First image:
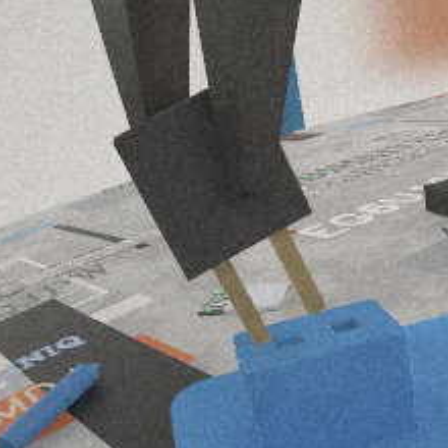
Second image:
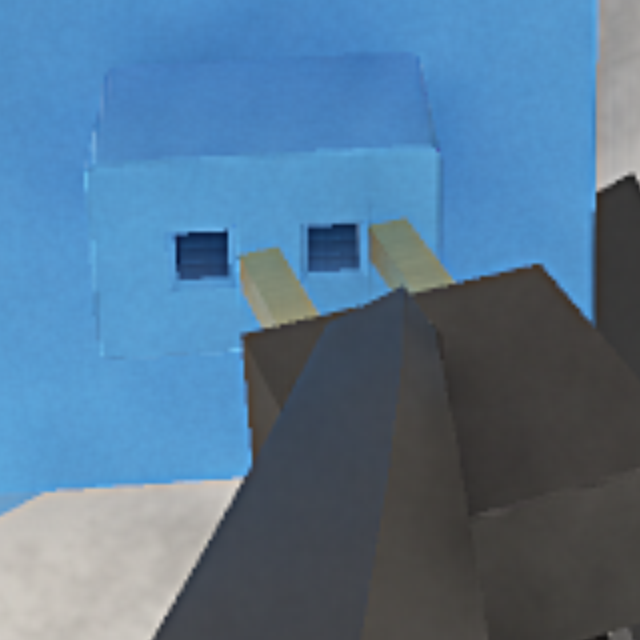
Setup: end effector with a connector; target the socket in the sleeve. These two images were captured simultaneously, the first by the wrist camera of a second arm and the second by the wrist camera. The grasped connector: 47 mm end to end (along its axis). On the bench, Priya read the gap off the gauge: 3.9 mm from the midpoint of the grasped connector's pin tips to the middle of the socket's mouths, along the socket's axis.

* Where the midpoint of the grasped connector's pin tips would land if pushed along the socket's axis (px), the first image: [293, 342]

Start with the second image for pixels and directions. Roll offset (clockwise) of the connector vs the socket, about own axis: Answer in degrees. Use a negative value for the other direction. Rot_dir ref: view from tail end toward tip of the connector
-2
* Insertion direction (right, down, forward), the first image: [0.13, 0.91, 0.39]
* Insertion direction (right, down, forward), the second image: [-0.10, -0.31, 0.95]

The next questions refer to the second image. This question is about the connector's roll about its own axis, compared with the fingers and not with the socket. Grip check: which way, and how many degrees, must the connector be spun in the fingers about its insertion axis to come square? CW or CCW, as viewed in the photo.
CCW 28°

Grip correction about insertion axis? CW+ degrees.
-28°
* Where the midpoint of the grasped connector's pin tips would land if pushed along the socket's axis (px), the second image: [323, 233]
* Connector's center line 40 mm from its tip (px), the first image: [192, 139]
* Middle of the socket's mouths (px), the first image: [315, 332]
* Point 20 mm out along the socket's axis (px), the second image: [269, 373]
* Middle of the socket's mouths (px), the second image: [268, 255]
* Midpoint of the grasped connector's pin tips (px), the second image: [324, 253]

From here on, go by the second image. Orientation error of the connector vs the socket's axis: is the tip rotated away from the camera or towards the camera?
Towards

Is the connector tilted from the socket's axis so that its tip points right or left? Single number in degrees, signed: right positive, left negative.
-16

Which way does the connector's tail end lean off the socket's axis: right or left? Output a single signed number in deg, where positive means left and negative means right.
-16
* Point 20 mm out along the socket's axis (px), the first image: [298, 237]

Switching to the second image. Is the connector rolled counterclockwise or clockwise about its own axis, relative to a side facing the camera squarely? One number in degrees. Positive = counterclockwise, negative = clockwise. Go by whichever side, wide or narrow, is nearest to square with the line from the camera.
-25
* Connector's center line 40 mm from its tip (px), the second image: [496, 521]

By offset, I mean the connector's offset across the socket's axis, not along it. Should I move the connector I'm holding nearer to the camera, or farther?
I should move it farther.

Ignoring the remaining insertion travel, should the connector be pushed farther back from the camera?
Yes.
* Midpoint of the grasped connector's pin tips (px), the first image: [289, 324]
